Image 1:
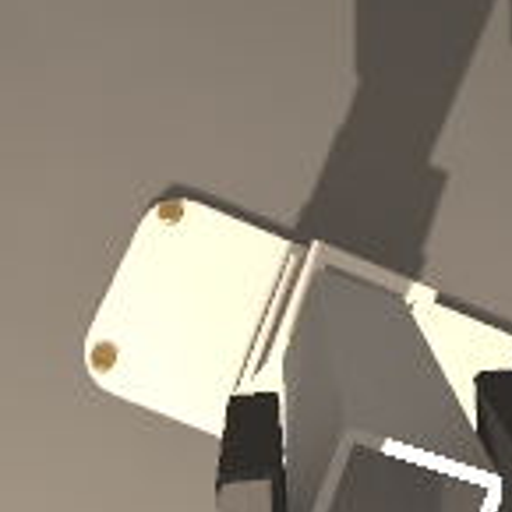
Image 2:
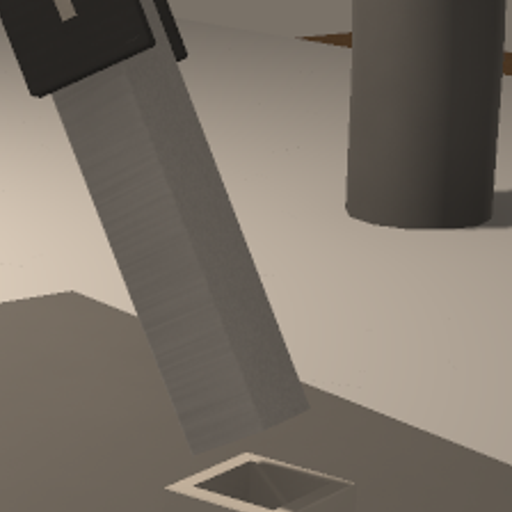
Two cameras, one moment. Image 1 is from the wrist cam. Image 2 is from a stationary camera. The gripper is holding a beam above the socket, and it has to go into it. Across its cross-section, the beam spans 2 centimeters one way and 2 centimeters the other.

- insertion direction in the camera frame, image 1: [-0.25, 0.39, 0.89]
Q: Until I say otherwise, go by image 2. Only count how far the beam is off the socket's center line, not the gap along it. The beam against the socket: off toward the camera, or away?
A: away
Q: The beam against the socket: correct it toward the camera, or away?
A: toward the camera
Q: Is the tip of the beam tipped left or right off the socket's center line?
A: right
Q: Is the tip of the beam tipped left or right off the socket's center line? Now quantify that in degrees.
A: 24° right
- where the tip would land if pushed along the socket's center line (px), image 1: (334, 342)
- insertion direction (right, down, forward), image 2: [-0.01, 0.92, 0.38]
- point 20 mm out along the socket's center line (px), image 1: (379, 301)
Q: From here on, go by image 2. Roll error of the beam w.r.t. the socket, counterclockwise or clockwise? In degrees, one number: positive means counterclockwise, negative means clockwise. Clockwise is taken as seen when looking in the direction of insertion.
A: 4
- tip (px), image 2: (251, 432)
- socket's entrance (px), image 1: (354, 325)
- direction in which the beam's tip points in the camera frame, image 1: [-0.09, -0.07, 0.99]
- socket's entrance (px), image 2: (261, 484)
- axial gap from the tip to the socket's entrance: 9.7 mm
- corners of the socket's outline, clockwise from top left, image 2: (192, 486), (250, 460), (330, 483), (273, 510)
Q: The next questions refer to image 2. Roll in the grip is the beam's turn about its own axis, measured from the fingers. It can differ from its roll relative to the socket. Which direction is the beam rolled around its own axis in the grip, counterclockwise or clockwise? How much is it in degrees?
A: 24° clockwise
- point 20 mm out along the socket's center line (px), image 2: (265, 394)
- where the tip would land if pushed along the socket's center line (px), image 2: (249, 475)
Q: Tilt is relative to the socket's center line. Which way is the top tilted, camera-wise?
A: Away from the camera.
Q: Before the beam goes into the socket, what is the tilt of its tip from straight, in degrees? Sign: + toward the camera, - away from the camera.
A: +16°
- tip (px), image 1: (345, 332)
